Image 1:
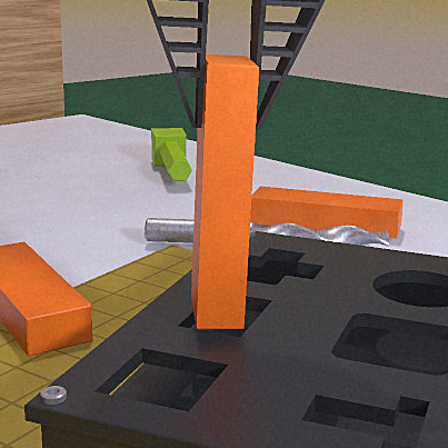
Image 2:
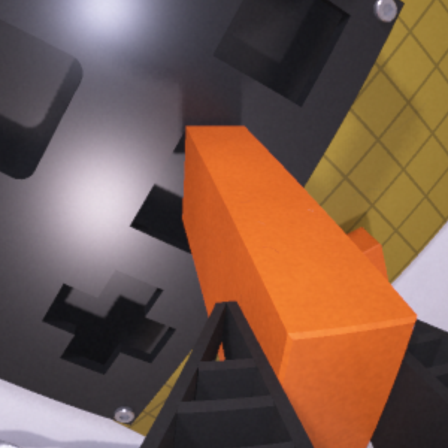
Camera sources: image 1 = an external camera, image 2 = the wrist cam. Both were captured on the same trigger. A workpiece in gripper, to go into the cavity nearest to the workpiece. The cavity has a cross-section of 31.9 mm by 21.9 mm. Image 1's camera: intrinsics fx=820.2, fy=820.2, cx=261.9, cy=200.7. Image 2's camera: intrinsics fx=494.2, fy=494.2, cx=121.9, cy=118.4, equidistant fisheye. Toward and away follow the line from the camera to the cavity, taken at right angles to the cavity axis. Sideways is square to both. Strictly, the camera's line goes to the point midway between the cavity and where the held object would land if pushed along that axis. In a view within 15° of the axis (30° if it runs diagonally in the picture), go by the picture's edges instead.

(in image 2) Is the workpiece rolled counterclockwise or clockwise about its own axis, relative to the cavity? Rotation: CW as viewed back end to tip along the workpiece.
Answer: counterclockwise

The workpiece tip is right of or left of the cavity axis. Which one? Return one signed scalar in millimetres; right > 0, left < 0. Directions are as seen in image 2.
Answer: 7.2

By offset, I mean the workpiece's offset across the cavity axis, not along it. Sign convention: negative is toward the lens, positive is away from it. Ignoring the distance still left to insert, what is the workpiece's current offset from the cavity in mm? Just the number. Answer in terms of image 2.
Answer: -4.2

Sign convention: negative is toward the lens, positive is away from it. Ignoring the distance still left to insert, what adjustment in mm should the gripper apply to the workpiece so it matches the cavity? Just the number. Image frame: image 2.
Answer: 4.2

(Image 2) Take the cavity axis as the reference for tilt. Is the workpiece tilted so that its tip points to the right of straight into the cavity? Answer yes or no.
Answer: yes

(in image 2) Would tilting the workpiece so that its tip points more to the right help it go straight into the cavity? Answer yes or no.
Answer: no

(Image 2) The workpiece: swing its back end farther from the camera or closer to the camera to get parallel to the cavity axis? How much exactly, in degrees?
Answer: farther, 1°

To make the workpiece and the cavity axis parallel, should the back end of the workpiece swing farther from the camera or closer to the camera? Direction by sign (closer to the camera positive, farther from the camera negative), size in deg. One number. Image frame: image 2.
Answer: -1
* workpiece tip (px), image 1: (216,313)
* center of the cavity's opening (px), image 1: (226,312)
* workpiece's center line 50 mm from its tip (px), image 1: (223,166)
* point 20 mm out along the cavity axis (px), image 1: (227,257)
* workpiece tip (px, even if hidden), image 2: (212,173)
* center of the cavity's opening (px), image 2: (193,194)
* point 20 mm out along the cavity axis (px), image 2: (207,226)
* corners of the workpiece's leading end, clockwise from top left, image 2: (187,127), (242,127), (235,214), (184,216)
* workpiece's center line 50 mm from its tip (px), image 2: (263,271)
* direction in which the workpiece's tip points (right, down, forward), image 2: [0.00, -0.23, 0.97]
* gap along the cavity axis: 3.1 mm
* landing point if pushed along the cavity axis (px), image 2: (210,169)
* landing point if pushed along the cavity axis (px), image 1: (216,322)

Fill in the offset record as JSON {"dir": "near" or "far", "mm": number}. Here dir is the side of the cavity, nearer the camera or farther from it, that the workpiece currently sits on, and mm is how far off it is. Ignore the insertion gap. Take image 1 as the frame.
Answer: {"dir": "near", "mm": 7.5}
